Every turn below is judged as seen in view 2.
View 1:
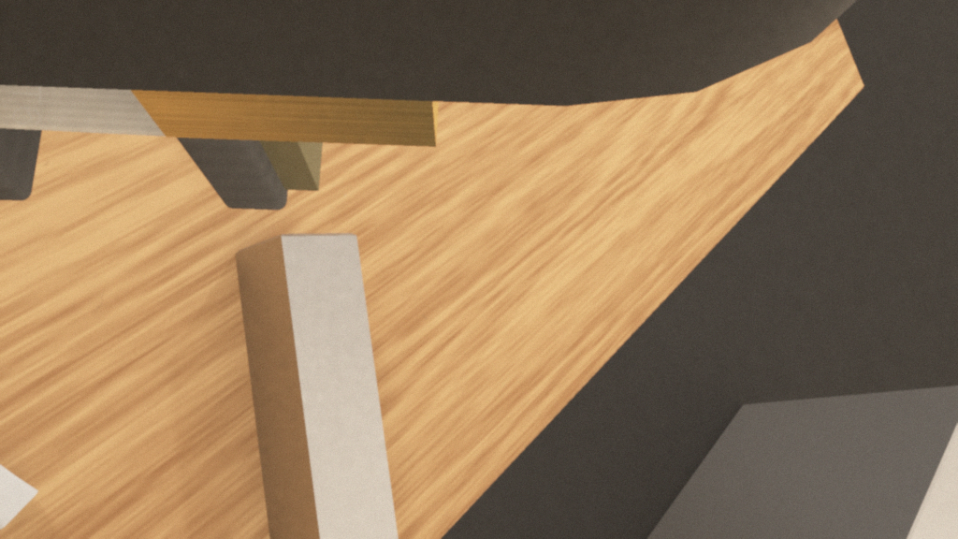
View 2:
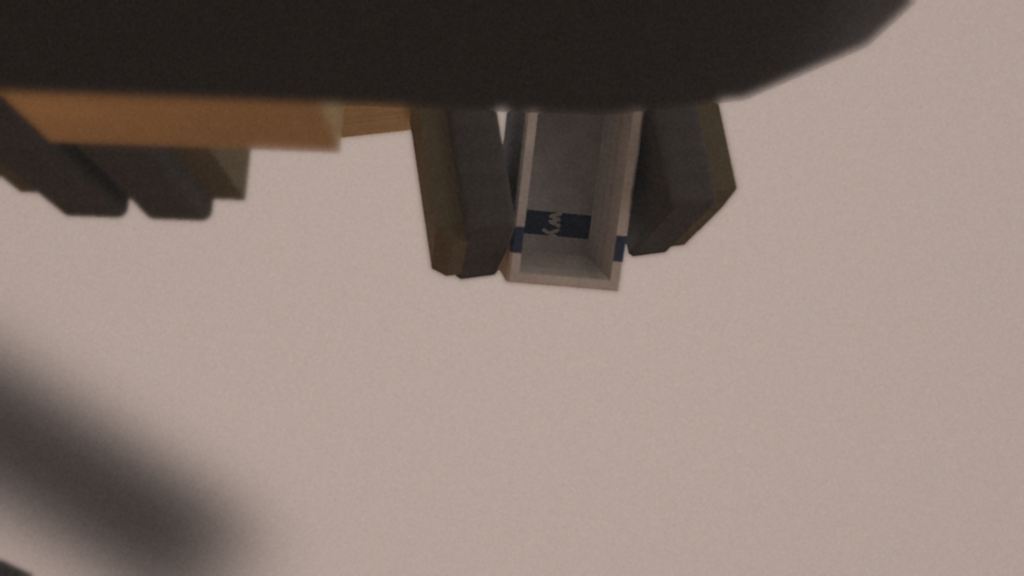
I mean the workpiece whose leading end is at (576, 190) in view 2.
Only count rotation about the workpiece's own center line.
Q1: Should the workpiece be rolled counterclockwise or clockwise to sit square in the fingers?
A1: Counterclockwise
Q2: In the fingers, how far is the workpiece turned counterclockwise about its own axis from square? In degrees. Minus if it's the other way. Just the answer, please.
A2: -12
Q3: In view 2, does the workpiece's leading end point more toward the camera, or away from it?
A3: Toward
